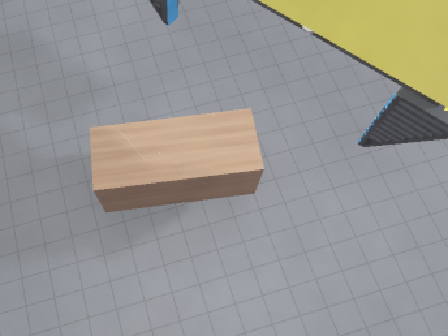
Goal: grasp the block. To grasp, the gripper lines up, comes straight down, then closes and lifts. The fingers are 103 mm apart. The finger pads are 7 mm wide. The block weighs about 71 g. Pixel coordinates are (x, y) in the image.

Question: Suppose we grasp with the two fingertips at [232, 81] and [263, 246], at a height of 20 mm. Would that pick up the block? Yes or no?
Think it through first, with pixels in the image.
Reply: Way in: clear.
The fingers overlap it by 16 mm from their tips.
Width at the pads: 36 mm
Once gripped, the pads press on it head-on.
Weight: about 71 g
Center of mass: [175, 162], 40 mm horizontally from the middle of where it's gripped
The pads can hold that.
Answer: Yes
